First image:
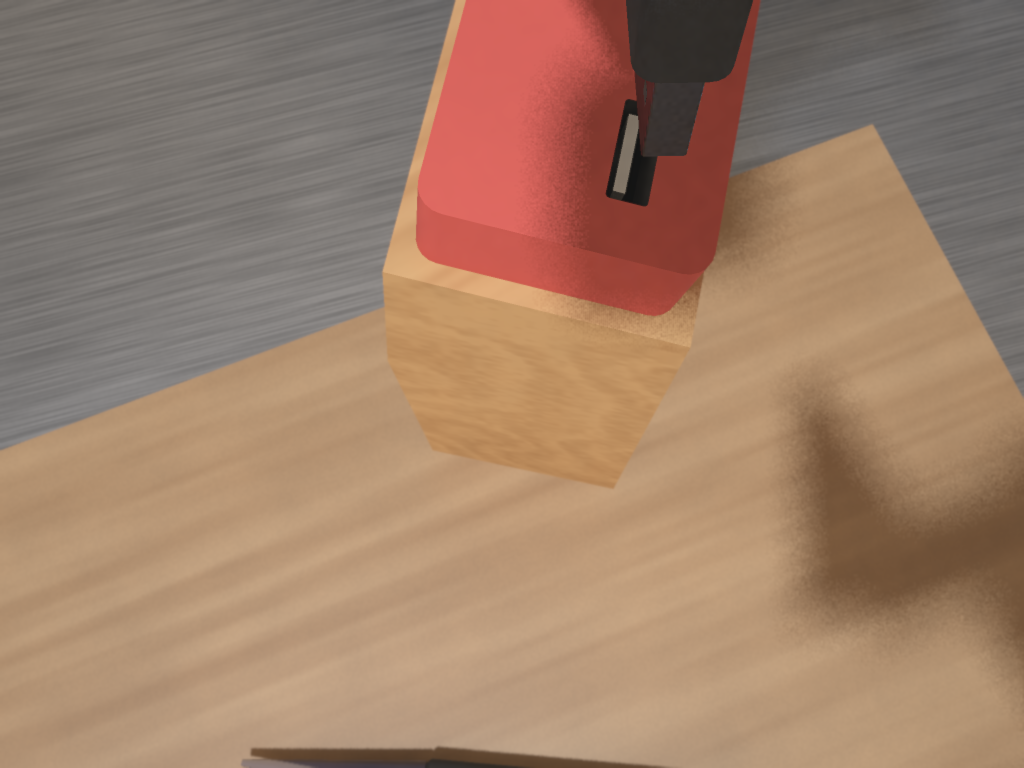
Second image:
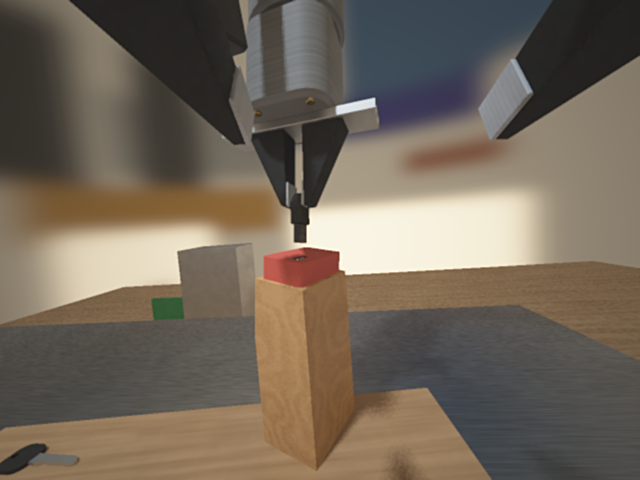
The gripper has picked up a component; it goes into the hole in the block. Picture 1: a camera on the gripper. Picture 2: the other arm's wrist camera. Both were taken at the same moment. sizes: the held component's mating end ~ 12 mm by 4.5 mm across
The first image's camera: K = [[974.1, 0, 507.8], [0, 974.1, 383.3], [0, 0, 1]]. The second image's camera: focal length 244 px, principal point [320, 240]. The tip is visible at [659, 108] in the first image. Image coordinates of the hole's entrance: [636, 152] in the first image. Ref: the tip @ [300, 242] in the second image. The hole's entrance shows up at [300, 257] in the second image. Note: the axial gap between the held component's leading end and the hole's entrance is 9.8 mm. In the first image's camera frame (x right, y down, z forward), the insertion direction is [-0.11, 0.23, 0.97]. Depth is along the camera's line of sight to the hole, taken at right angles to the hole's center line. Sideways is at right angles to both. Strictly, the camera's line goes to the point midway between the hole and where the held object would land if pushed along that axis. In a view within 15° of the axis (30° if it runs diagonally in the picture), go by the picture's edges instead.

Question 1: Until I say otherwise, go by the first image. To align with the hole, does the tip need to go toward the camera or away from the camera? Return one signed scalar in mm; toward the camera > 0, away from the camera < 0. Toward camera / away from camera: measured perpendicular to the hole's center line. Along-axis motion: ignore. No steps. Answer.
-0.1
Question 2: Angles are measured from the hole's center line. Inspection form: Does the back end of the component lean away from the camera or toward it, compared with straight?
The back end leans 6° away from the camera.
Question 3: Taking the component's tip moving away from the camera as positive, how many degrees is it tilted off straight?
-6°
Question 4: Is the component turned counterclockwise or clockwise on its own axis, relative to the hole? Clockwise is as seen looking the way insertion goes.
counterclockwise
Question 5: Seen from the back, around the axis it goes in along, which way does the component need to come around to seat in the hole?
Clockwise
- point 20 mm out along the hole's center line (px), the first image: [687, 50]
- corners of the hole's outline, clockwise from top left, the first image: [625, 97], [667, 108], [647, 207], [604, 196]
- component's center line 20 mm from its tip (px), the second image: [300, 212]
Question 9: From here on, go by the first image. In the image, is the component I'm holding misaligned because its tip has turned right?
Yes
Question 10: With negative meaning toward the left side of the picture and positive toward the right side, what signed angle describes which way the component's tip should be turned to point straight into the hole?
-10°
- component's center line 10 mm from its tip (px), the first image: [673, 36]
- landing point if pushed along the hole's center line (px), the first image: [636, 153]
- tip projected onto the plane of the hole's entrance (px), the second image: [300, 257]
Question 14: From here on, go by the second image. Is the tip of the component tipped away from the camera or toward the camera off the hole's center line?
toward
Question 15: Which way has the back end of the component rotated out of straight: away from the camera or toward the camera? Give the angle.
Away from the camera, 12°
